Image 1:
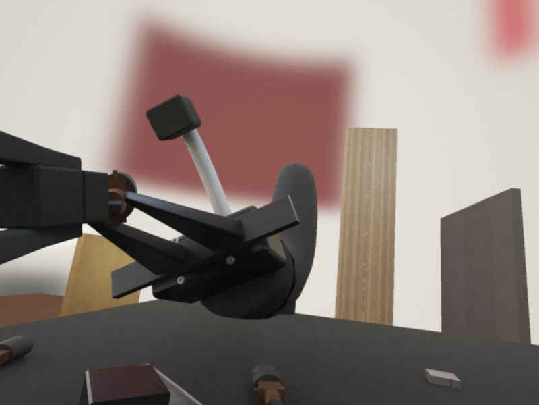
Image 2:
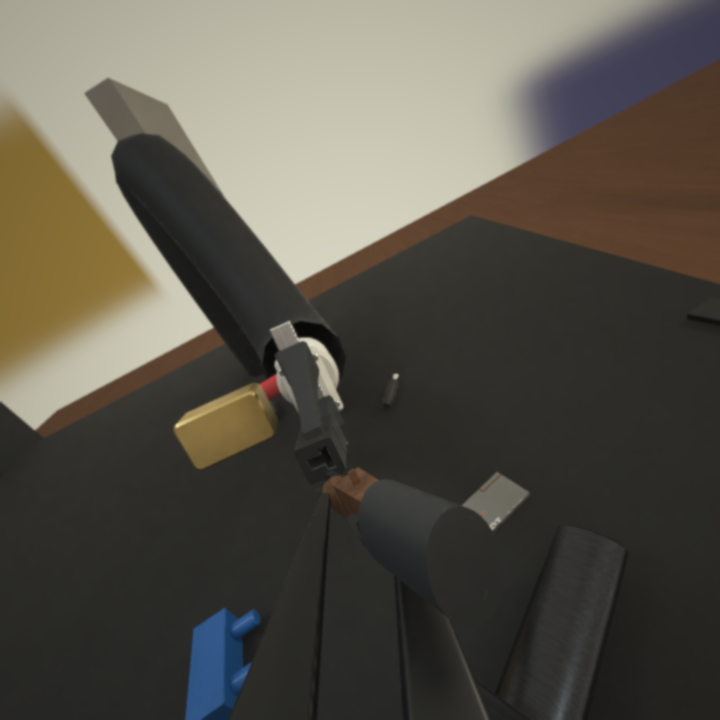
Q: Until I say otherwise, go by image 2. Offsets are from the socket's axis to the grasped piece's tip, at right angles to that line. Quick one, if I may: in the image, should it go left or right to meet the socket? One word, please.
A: left
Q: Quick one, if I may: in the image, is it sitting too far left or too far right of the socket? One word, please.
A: right
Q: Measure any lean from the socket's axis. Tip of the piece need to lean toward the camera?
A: Yes
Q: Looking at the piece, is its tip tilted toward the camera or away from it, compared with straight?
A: away
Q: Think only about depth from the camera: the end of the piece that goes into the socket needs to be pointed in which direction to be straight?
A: Toward the camera
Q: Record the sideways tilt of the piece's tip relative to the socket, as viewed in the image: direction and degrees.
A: Left, 22.8°
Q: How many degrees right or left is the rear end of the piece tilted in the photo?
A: 22.8° right.
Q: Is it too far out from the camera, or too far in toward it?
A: Too far out from the camera, 2.5 mm.
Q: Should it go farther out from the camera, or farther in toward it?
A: Farther in toward the camera, 2.5 mm.
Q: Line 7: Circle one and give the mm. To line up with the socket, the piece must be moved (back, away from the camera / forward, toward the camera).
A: Forward, toward the camera, 2.5 mm
